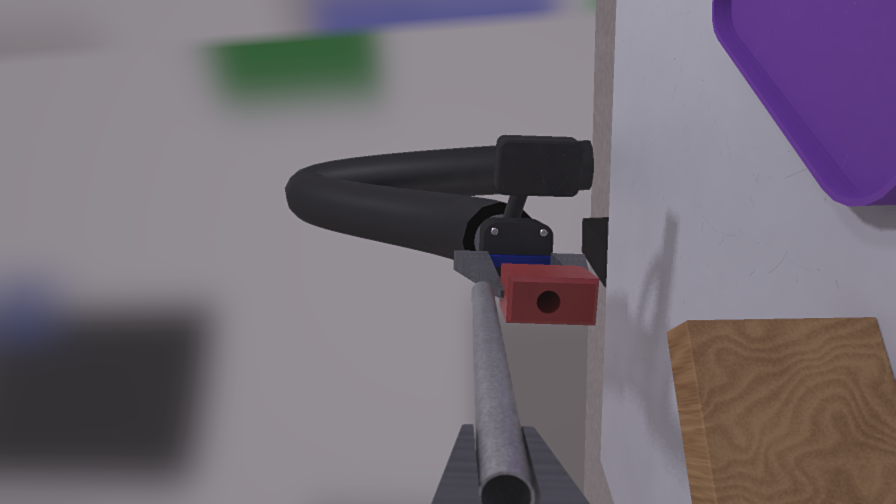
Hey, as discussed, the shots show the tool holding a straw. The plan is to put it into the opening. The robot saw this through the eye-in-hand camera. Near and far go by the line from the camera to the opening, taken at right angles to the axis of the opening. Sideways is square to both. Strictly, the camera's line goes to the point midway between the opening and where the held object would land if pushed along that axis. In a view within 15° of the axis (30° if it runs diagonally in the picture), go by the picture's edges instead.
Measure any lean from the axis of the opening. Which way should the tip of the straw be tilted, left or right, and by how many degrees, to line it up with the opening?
Left, 2 degrees
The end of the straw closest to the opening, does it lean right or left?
It leans right.
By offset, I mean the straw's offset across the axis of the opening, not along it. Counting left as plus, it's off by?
25 mm
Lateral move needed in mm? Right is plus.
25 mm
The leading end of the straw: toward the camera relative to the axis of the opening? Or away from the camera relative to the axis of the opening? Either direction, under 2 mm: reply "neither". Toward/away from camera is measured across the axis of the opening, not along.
Toward
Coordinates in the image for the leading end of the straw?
[482, 291]
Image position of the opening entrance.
[548, 302]
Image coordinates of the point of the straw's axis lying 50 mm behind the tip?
[486, 328]
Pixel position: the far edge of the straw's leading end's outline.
[487, 301]
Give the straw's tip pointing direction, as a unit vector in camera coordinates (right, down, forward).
[0.04, -0.18, 0.98]
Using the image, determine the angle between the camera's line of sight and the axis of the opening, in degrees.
19°
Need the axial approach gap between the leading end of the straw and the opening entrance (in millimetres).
6 mm
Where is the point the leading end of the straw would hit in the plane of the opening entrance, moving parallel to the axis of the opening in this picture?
[481, 289]
